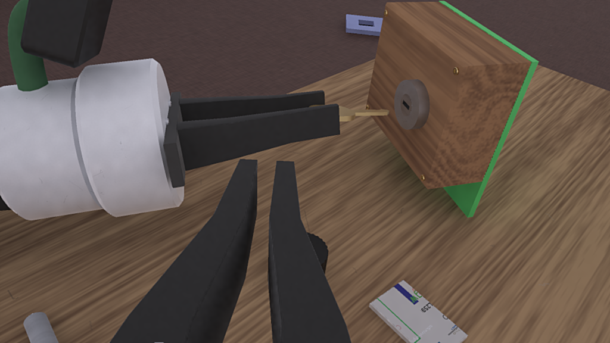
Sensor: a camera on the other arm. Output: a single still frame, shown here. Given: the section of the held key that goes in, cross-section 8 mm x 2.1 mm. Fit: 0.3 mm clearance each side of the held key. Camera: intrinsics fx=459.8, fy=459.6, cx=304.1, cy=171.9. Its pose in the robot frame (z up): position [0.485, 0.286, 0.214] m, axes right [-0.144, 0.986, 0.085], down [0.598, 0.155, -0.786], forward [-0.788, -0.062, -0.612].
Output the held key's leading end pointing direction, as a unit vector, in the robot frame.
[-0.49, 0.86, -0.12]

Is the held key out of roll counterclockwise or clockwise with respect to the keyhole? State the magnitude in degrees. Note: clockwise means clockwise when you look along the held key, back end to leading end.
Can't tell exactly from this view: probably between 16° clockwise and 21° counterclockwise. I'd look again from closer, or from another side.

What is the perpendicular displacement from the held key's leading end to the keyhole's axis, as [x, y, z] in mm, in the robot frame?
[0.0, 0.0, 3.9]

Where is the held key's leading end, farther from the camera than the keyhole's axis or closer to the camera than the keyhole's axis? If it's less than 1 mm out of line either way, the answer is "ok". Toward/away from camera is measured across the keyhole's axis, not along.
Farther

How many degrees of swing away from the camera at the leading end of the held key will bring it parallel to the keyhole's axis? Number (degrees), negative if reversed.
-7

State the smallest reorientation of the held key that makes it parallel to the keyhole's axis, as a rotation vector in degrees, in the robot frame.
[6, 3, -4]
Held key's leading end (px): (387, 111)
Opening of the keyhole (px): (406, 105)
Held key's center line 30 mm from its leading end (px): (346, 112)
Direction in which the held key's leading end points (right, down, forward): [0.91, -0.07, 0.40]
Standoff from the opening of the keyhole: 11.9 mm
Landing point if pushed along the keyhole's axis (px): (404, 110)
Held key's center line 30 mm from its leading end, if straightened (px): (343, 115)
